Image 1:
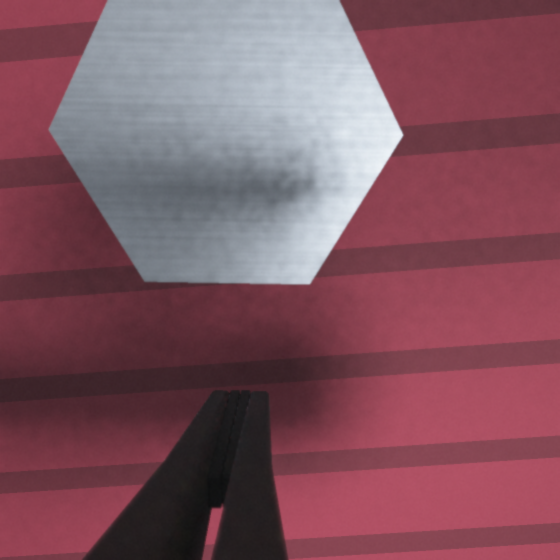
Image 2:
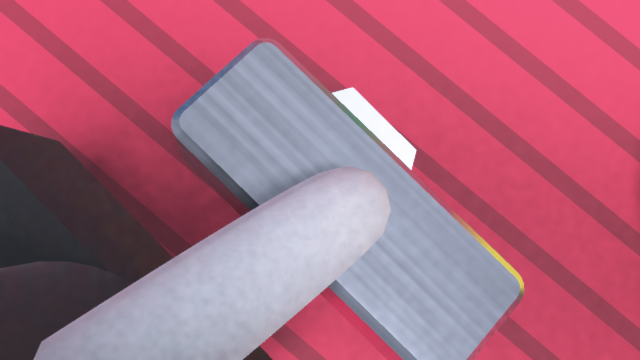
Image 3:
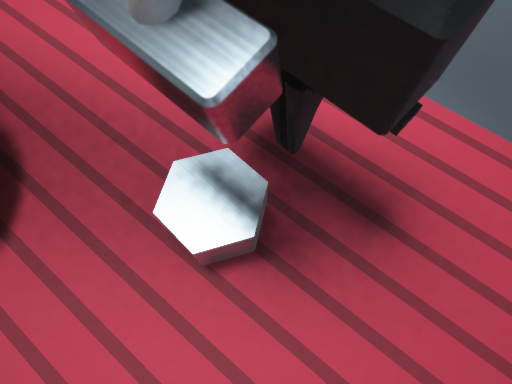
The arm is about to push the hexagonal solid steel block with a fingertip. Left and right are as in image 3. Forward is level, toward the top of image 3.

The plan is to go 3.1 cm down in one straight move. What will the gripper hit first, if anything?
The table
